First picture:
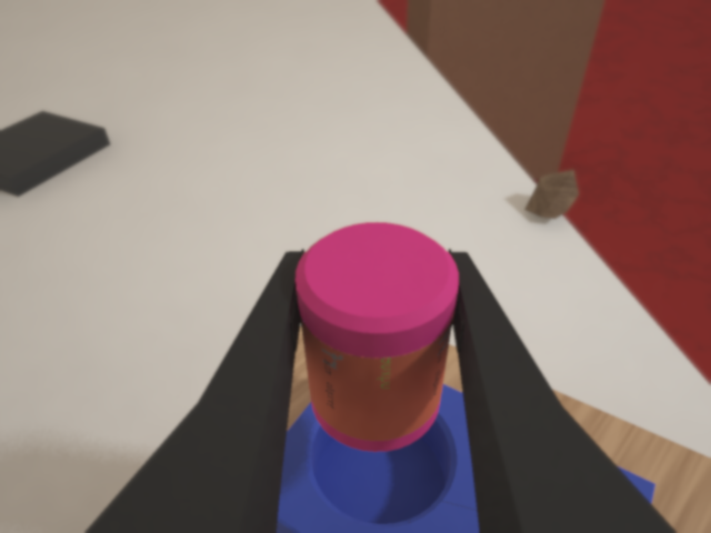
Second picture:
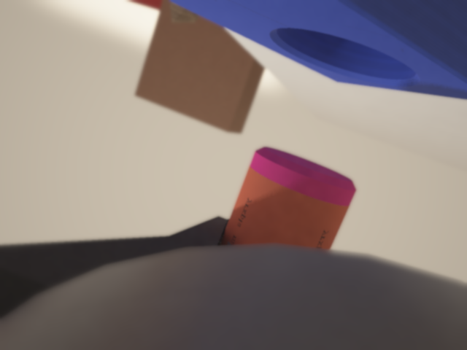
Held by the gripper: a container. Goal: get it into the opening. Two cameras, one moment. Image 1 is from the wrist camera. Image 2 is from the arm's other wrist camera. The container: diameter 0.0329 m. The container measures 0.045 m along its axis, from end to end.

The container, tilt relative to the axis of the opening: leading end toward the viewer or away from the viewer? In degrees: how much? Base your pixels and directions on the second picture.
0 deg
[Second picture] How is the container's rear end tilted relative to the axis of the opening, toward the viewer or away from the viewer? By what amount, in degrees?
0 deg
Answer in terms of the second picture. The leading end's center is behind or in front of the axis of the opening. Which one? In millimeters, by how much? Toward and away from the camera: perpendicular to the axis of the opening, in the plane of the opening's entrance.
3.1 mm in front
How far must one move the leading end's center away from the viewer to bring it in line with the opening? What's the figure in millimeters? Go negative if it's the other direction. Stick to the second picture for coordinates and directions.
3.1
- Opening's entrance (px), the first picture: (380, 449)
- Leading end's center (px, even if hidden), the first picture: (375, 396)
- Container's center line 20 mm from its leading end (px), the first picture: (375, 346)
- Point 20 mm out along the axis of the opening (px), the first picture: (381, 412)
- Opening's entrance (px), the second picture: (340, 59)
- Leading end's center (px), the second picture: (307, 163)
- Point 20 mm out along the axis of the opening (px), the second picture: (315, 122)
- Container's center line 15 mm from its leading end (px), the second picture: (289, 206)
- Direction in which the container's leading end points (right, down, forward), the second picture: [0.34, -0.92, -0.19]
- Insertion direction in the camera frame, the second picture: [0.34, -0.92, -0.19]
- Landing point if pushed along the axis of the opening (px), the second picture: (349, 60)
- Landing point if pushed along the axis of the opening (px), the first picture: (374, 460)
